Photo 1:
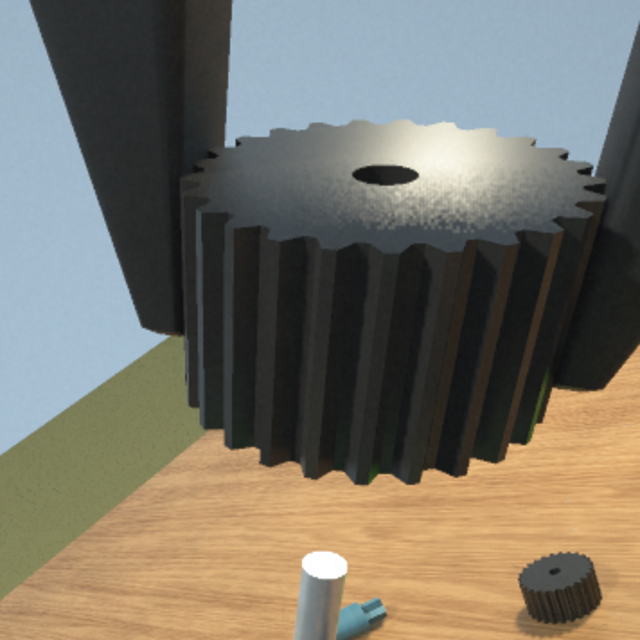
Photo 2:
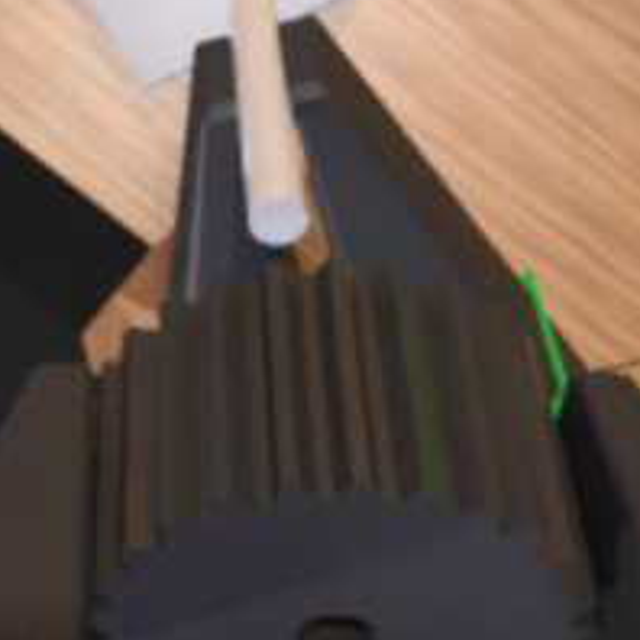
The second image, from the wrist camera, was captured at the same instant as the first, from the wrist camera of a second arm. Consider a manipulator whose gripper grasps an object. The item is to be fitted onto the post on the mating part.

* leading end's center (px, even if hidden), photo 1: [360, 384]
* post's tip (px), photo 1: [324, 564]
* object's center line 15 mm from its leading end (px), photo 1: [378, 235]
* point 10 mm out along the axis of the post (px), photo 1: [334, 494]
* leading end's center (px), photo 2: [315, 416]
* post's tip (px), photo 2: [278, 221]
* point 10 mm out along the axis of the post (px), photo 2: [288, 295]
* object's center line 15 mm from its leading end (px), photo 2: [329, 575]
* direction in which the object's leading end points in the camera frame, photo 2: [0.06, -0.68, 0.73]
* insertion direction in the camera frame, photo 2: [0.03, -0.63, 0.77]
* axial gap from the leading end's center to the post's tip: 23.8 mm
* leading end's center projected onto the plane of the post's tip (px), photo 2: [289, 225]
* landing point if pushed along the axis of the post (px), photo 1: [332, 568]
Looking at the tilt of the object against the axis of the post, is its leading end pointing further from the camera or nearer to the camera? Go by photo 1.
further
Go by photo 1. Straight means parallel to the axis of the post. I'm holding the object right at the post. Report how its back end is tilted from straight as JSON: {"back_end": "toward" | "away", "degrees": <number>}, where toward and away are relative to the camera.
{"back_end": "toward", "degrees": 3}
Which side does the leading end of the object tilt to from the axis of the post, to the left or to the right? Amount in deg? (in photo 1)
2° right
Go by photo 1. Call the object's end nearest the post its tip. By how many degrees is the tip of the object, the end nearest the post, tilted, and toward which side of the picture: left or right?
2° to the right
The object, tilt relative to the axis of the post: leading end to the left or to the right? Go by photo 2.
right
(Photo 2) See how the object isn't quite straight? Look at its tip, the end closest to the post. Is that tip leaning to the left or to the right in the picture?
Right
